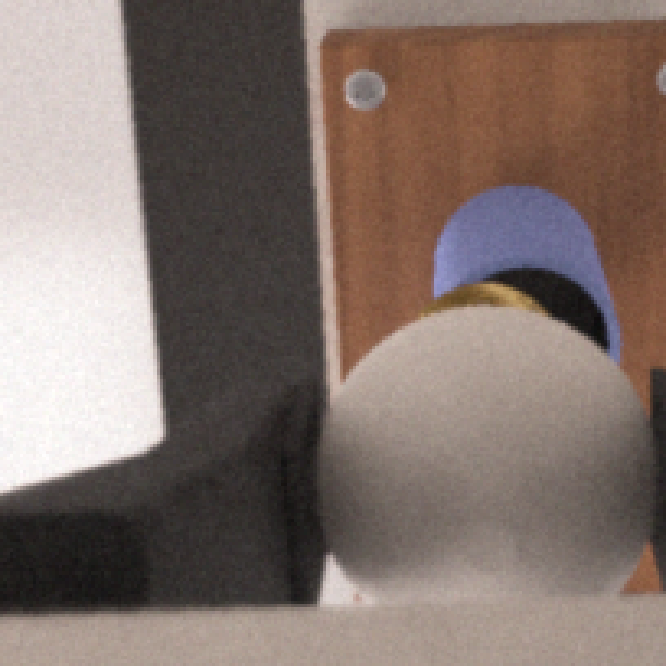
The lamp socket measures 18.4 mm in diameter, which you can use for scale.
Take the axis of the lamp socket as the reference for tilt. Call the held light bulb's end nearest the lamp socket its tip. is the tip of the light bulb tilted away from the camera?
yes
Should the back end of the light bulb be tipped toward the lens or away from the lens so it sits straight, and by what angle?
Away from the lens, 2°
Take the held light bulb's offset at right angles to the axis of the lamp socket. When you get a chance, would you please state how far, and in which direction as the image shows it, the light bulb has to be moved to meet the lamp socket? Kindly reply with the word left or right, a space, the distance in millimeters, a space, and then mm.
right 4.8 mm
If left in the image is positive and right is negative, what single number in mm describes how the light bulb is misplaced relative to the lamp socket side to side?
+4.8 mm
